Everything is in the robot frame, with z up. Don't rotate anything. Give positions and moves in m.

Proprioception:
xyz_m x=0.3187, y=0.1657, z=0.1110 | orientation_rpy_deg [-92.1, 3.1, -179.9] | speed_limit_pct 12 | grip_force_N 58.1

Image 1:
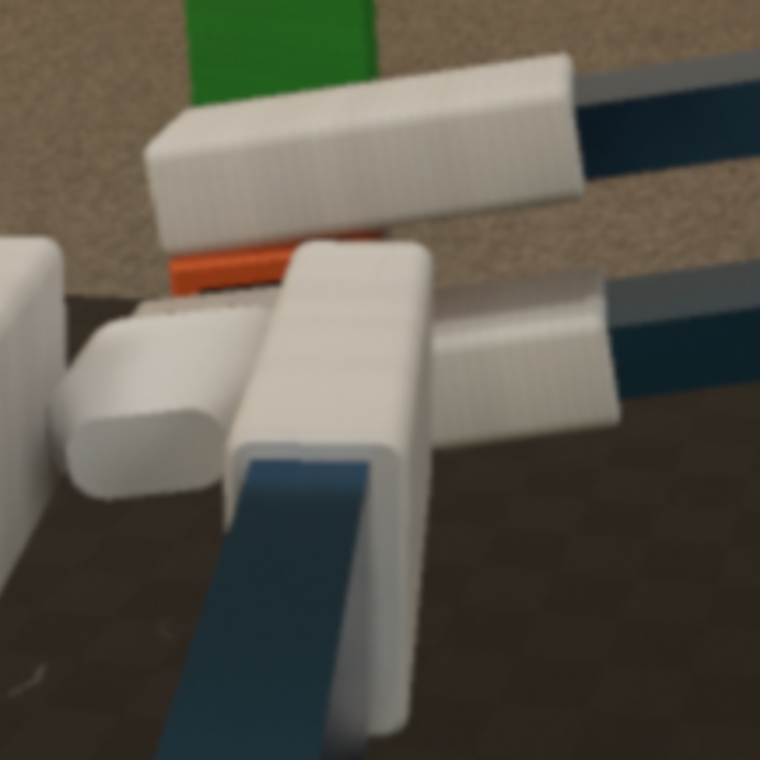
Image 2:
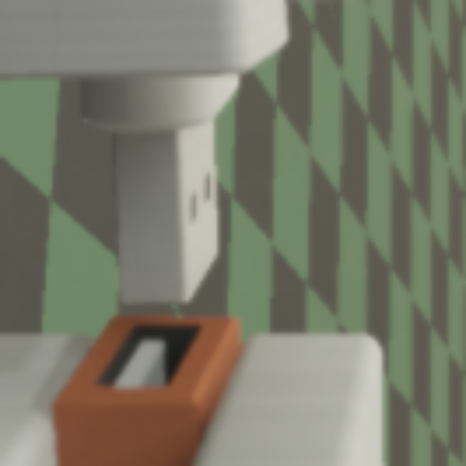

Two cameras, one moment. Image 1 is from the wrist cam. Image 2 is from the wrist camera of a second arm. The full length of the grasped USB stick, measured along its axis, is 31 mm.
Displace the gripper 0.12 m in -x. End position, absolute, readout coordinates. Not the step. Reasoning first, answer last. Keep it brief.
Now at x=0.3187, y=0.1657, z=0.1110
Move by x=-0.1200, y=0.0000, z=0.0000
x: 0.3187 - 0.1200 = 0.1987
y: 0.1657 + 0.0000 = 0.1657
z: 0.1110 + 0.0000 = 0.1110
Answer: x=0.1987, y=0.1657, z=0.1110
